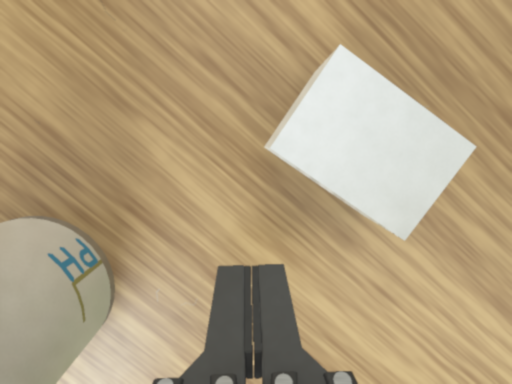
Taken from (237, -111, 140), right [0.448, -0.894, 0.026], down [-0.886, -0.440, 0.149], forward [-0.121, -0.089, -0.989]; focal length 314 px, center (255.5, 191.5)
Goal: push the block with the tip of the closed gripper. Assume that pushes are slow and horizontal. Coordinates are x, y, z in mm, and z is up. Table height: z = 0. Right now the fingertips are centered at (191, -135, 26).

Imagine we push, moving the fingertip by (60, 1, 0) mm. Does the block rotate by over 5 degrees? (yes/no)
yes

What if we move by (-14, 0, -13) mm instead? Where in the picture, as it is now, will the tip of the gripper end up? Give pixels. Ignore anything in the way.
(236, 294)

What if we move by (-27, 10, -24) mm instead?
(206, 297)

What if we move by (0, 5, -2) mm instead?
(240, 273)

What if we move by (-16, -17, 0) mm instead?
(272, 332)

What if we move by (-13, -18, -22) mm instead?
(272, 298)
